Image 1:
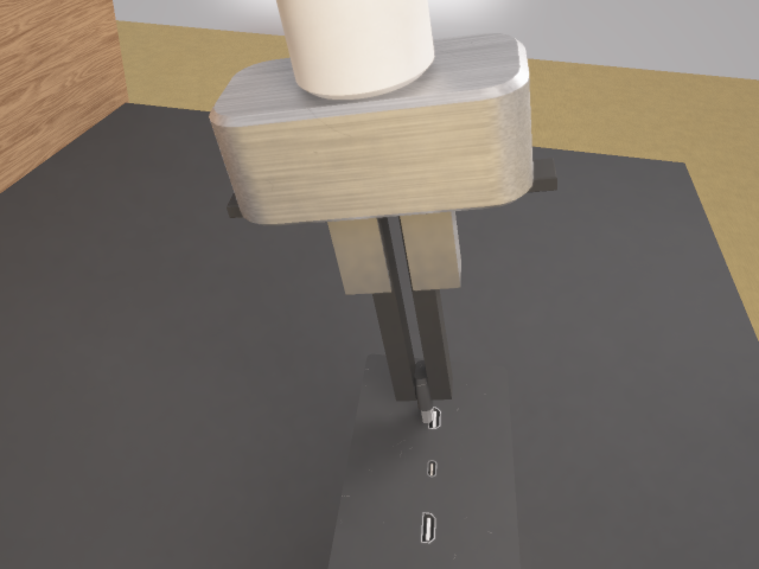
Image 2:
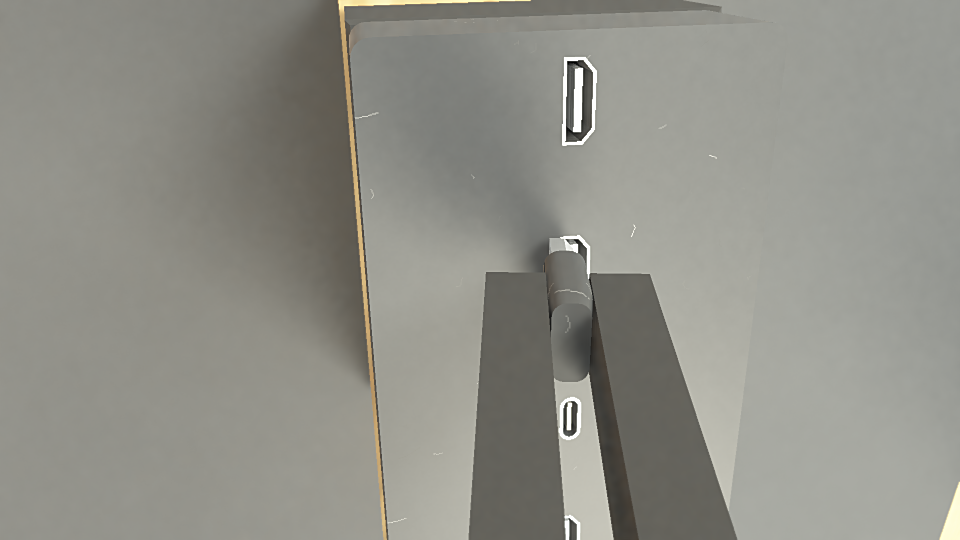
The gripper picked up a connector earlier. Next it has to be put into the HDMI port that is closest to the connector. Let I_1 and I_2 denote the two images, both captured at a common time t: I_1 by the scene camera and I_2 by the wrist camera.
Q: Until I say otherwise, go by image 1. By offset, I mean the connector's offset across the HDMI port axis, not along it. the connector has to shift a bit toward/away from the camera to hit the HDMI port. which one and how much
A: toward, 1.0 mm

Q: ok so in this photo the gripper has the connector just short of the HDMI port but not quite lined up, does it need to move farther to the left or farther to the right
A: farther to the right

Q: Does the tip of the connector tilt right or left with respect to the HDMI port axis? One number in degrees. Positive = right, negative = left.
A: 11

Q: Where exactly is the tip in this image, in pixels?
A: (428, 413)

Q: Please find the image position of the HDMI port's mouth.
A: (434, 418)

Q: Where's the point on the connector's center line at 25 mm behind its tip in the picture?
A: (422, 376)

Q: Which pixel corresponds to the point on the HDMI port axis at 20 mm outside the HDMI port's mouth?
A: (438, 388)

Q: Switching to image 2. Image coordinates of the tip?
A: (560, 272)

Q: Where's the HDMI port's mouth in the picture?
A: (574, 273)

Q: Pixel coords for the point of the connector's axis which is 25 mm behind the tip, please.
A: (569, 331)

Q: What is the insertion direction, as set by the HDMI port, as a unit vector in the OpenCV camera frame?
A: [-0.16, -0.38, 0.91]

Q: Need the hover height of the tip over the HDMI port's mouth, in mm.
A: 1.5 mm

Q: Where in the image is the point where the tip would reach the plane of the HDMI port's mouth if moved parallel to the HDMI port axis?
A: (558, 269)

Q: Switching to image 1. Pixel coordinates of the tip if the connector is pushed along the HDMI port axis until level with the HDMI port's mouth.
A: (428, 415)
